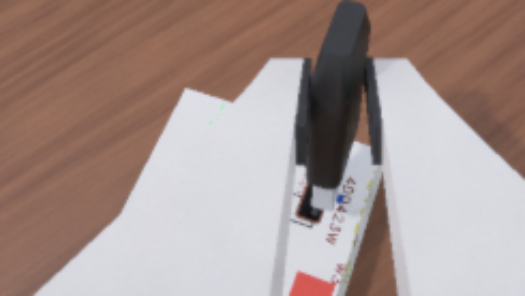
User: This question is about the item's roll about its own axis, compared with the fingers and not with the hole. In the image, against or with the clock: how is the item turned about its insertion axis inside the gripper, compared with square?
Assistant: with the clock

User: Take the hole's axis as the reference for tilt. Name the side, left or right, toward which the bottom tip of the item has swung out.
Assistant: left

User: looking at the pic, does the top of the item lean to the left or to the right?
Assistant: right

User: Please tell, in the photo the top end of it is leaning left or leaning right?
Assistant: right

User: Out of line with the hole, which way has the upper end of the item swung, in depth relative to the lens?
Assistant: Away from the lens

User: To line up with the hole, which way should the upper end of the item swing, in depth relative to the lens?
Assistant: Toward the lens

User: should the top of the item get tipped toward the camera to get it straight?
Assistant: yes

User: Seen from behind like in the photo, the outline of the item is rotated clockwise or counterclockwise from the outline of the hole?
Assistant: counterclockwise

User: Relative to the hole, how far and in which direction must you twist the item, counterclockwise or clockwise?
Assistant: Twist it 4° clockwise.

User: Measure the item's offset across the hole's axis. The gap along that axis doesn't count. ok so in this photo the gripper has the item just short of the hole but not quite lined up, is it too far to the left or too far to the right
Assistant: too far to the right

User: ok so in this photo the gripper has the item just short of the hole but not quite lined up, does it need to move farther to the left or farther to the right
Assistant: farther to the left

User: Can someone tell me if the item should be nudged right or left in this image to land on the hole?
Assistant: It should be nudged left.

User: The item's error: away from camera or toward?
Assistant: Toward the camera.

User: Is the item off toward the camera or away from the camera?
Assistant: toward the camera
